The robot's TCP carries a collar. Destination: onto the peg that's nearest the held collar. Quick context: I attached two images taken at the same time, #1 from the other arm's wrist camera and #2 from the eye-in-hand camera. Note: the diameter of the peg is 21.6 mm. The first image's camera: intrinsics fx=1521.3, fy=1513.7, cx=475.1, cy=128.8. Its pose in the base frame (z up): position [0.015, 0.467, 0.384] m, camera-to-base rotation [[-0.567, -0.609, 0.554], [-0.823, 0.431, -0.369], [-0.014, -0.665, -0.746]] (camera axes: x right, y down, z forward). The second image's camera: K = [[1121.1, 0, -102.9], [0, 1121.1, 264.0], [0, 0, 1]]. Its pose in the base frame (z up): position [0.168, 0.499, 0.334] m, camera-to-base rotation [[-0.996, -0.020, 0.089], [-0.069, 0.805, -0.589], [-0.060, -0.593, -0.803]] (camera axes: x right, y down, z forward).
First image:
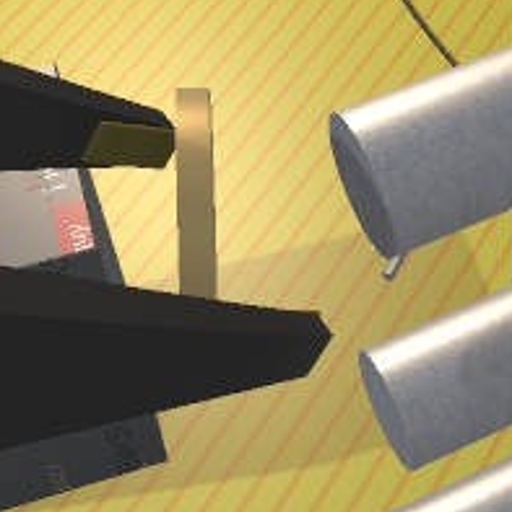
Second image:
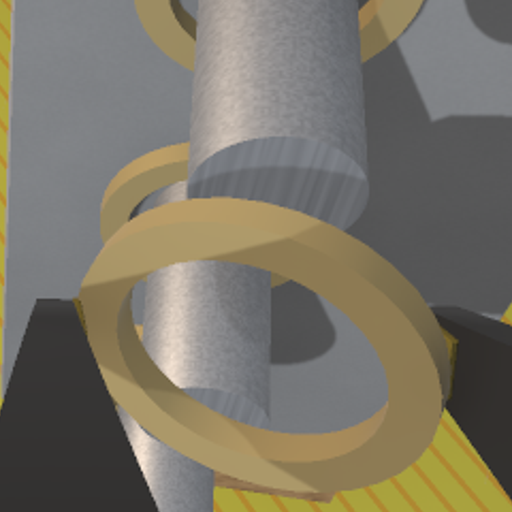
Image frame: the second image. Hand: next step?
Tilt the collar's back end 17 deg to the right and 12 deg away from the viewer, pivoting on its leading end. Then guide it straight on.
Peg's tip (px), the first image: (360, 186)
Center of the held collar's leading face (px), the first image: (213, 239)
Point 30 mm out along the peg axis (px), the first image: (151, 269)
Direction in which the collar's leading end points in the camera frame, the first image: [0.98, -0.03, 0.18]
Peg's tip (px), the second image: (275, 196)
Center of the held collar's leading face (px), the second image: (257, 339)
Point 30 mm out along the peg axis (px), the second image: (274, 405)
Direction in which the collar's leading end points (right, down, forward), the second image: [0.51, -0.63, 0.59]
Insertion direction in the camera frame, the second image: [0.20, -0.80, 0.57]
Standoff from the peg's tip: 20.8 mm
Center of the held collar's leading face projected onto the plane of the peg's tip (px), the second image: (259, 201)
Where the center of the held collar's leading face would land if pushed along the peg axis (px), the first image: (356, 183)

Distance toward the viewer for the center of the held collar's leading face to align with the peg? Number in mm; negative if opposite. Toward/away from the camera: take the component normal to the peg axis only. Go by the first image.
2.1

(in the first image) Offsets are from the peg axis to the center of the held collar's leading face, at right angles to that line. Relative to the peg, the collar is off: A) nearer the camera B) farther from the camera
B
